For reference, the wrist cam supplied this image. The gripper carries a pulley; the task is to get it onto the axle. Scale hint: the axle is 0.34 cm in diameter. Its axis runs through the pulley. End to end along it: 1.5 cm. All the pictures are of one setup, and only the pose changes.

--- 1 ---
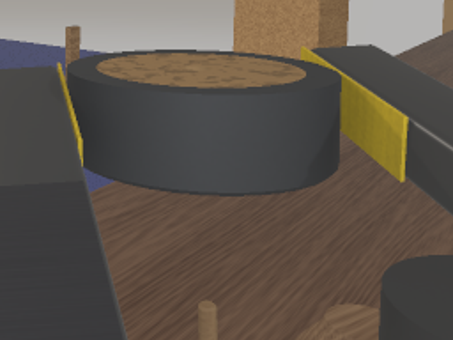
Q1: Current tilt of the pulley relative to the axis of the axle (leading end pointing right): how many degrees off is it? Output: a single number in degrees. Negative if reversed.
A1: -2
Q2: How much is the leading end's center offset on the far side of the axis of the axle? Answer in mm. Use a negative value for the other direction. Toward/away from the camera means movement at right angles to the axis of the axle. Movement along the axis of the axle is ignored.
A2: 1.5
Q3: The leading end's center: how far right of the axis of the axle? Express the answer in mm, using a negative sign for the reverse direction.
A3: -1.0
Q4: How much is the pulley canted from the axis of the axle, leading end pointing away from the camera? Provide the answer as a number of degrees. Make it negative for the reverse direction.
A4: -5

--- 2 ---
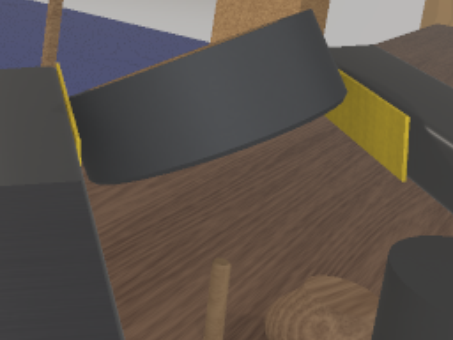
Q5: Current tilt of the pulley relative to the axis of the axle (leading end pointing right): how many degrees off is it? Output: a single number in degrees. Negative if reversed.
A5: 28
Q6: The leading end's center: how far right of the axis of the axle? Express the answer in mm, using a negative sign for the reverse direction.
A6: -3.5
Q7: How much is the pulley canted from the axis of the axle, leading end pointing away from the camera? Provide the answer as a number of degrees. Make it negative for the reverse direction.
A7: -13
